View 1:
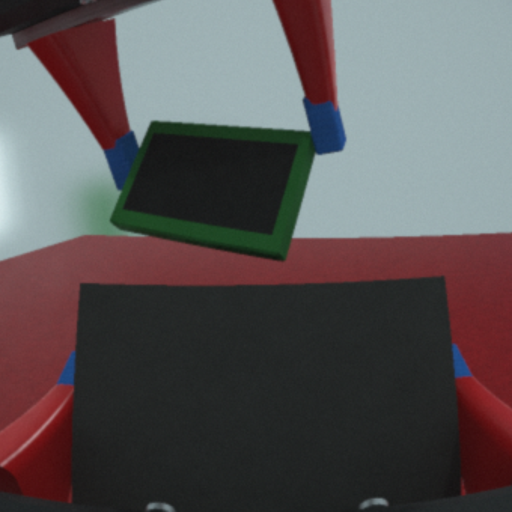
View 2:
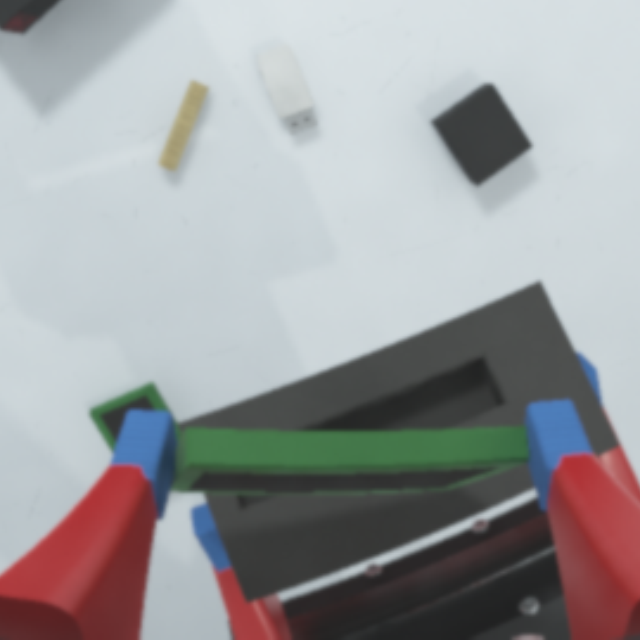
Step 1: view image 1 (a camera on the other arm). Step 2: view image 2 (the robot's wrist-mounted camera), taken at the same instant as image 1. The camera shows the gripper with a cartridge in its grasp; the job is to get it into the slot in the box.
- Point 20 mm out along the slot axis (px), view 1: (239, 237)

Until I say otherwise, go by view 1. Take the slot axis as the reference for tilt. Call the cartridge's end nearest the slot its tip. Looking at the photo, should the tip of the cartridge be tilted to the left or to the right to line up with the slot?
To the right.

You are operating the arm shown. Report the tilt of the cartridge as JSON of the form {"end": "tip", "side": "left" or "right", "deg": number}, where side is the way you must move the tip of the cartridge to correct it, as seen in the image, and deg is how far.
{"end": "tip", "side": "right", "deg": 17}

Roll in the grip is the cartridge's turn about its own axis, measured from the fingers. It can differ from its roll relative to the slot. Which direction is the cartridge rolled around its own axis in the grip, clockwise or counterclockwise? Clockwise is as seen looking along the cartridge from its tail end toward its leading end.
Counterclockwise
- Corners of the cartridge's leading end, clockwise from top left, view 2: (171, 464), (442, 464), (444, 487), (171, 488)
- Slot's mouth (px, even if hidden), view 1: (239, 304)
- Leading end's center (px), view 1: (189, 242)

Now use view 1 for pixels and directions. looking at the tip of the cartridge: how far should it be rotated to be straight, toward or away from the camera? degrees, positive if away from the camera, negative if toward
-2°

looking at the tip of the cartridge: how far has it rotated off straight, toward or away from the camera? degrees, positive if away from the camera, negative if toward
+2°
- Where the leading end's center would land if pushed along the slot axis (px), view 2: (316, 481)

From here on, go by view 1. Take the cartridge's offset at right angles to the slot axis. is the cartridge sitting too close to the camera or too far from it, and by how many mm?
too close to the camera, 4.6 mm
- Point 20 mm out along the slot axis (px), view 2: (366, 426)
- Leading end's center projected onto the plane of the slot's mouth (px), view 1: (188, 301)

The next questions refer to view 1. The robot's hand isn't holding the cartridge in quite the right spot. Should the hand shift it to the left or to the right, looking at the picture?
It should shift it to the right.

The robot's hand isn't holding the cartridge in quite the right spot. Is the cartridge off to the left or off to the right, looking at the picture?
It's off to the left.
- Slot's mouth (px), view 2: (365, 434)

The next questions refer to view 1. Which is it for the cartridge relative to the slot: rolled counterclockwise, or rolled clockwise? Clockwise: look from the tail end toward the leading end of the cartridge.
Clockwise
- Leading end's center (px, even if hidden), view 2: (312, 479)
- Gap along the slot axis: 16.9 mm
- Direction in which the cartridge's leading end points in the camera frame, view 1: [-0.28, 0.86, -0.43]
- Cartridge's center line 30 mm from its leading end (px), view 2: (356, 456)
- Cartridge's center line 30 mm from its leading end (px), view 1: (222, 150)
